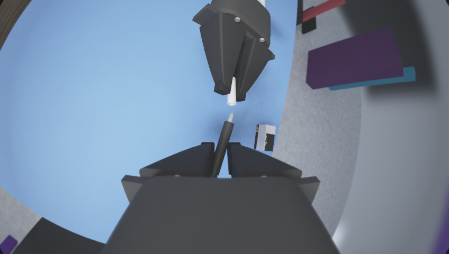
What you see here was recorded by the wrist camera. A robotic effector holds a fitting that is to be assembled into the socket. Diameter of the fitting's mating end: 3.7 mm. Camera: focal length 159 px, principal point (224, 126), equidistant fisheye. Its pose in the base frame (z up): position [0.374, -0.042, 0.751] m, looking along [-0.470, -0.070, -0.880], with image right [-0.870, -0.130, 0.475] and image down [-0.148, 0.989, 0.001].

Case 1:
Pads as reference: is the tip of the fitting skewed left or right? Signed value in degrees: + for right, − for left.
17
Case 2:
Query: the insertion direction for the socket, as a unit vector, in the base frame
[0.00, -0.97, -0.26]
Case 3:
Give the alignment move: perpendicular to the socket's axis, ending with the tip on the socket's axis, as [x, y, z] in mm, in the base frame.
[2.6, -1.0, 3.9]
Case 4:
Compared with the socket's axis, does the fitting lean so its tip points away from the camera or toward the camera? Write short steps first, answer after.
If it were straight, the fitting would be seen about 68° from end-on
It's seen about 73° from end-on
Its tail end leans 73 - 68 = 5° away from the camera, so its tip points toward the camera
Final answer: Toward
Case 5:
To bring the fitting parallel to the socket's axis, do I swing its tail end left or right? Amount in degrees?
17 deg right
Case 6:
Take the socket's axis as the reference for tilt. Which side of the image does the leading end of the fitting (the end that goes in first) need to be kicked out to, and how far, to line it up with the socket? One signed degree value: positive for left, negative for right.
17°
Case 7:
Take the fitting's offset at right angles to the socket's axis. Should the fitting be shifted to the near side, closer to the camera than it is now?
Yes
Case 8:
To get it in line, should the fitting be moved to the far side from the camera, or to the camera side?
To the camera side, 4.8 mm.
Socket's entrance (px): (231, 104)
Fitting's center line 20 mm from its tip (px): (224, 137)
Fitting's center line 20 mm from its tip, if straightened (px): (232, 138)
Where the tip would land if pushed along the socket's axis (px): (231, 106)
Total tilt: 17 deg
